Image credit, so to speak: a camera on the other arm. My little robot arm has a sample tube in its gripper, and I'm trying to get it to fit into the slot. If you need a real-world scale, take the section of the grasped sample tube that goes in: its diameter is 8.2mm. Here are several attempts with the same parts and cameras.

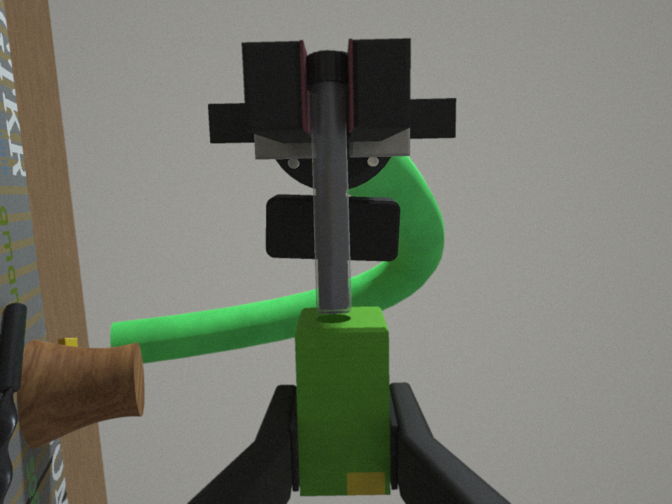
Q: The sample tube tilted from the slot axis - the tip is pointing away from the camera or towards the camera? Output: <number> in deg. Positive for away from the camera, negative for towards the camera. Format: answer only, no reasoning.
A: -9

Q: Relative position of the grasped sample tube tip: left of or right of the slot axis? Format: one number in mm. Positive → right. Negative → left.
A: 0
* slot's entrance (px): (333, 318)
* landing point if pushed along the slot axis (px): (334, 330)
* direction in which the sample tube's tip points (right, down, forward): [0.03, 1.00, -0.02]
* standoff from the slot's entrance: 4 mm

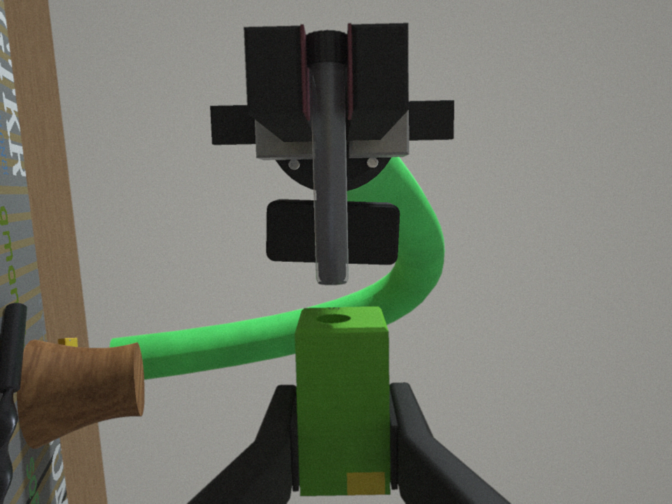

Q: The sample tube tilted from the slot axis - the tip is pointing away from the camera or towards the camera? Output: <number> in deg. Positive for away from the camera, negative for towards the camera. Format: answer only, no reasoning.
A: 0

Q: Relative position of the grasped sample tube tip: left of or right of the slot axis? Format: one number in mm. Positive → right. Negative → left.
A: 0
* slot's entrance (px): (333, 318)
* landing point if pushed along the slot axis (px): (333, 318)
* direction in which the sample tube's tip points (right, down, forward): [0.02, 0.99, 0.13]
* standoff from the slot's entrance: 9 mm
